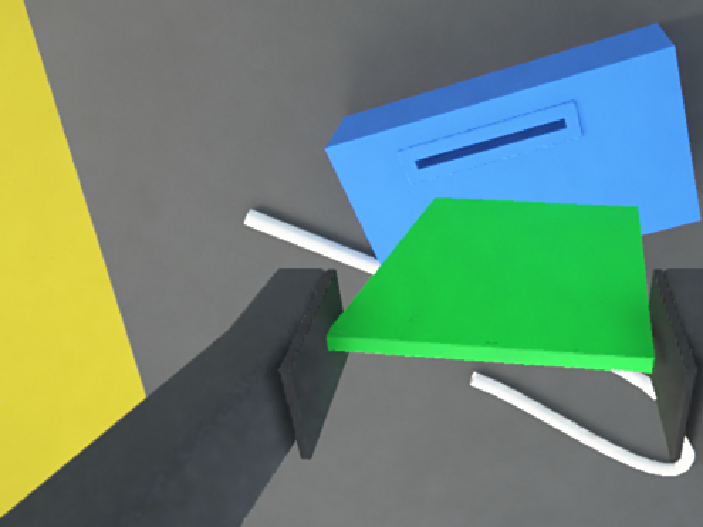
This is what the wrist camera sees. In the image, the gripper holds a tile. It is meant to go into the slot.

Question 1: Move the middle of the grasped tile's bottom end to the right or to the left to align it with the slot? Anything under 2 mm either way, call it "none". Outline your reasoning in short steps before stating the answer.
Leading end at (534, 206), slot at (489, 144)
Gap along the axis ≈ 60.2 mm
Pushed straight in, it lands at (531, 124)
Its miss has a component of 41.0 px to the right
Scale that way ≈ 3.03 px/mm
Offset = 41.0 / 3.03 = 13.5 mm
So: left
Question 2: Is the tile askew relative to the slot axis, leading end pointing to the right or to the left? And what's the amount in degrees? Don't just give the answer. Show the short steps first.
Leading end at (534, 206)
50 mm back along its center line: (507, 288)
If it were straight, that would be at (540, 321)
The difference has a component of 34.4 px to the left
At about 5.26 px/mm, that's 34.4 / 5.26 = 6.5 mm
Its back end leans asin(6.5 / 50) = 7° that way, so its leading end points to the right
So: 7° right
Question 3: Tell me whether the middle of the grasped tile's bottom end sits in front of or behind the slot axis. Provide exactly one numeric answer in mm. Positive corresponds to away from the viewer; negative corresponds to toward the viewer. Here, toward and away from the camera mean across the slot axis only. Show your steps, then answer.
Leading end at (534, 206), slot at (489, 144)
Gap along the axis ≈ 60.2 mm
Pushed straight in, it lands at (531, 124)
Its miss has a component of 21.3 px toward the viewer
Scale that way ≈ 2.94 px/mm
Offset = 21.3 / 2.94 = 7.2 mm
So: -7.2
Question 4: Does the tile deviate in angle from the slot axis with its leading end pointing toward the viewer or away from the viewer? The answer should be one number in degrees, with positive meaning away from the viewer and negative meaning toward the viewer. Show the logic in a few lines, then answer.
Leading end at (534, 206)
50 mm back along its center line: (507, 288)
If it were straight, that would be at (540, 321)
The difference has a component of 29.7 px toward the viewer
At about 4.34 px/mm, that's 29.7 / 4.34 = 6.8 mm
Its back end leans asin(6.8 / 50) = 8° that way, so its leading end points away from the viewer
So: 8
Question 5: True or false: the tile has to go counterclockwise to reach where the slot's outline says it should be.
True.
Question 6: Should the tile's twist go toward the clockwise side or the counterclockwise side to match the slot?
counterclockwise
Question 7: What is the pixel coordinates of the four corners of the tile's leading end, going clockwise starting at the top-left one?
(435, 196), (638, 206), (637, 216), (435, 206)
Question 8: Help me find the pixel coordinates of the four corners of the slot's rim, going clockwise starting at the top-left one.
(414, 160), (564, 118), (567, 128), (417, 169)
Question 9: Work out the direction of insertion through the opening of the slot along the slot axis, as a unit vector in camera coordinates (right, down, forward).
[0.00, -0.57, 0.82]
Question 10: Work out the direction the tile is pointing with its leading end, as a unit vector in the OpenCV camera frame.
[0.12, -0.45, 0.89]
